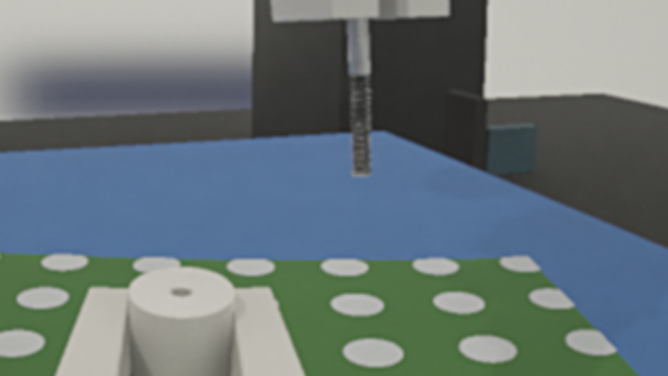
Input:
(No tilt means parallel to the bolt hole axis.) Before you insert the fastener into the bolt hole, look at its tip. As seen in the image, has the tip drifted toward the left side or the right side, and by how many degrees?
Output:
The right side, 5 degrees

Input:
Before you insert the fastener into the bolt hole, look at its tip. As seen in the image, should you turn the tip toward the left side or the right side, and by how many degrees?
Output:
The left side, 5 degrees

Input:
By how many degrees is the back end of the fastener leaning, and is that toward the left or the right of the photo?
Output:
5°, toward the left.

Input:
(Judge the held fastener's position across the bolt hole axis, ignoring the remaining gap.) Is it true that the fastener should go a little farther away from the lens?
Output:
Yes

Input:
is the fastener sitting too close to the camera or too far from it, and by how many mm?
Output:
too close to the camera, 7 mm

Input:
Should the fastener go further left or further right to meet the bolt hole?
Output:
left

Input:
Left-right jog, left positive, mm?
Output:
27 mm

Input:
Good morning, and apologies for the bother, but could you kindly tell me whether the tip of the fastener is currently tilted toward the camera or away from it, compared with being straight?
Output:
Toward

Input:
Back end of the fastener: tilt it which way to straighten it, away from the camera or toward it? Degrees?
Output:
Toward the camera, 10°
